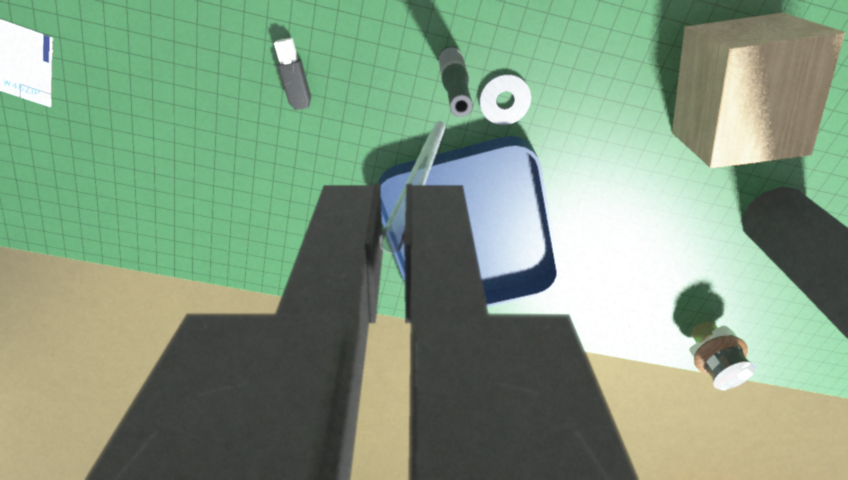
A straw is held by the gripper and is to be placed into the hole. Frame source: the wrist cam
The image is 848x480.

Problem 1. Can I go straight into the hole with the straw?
No. Swing the straw's back end 4.8° right and 11.3° away from the camera, pivoting on its tip. Shift the straw 13.5 mm right and 1.4 mm toward the camera. Then guide it straight in.
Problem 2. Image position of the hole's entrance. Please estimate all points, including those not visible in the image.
[461, 106]
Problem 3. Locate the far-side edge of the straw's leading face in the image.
[440, 132]
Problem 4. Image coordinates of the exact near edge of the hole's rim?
[460, 100]
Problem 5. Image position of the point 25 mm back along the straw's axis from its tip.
[435, 136]
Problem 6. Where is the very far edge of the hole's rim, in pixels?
[462, 112]
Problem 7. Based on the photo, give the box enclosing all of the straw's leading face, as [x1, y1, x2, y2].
[433, 120, 445, 132]
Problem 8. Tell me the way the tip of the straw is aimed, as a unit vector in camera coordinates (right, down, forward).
[0.12, -0.37, 0.92]
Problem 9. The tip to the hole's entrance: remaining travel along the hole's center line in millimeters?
20.9 mm
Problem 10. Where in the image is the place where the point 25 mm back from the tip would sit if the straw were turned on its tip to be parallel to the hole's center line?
[441, 145]
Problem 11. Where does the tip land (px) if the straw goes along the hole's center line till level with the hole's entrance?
[437, 113]
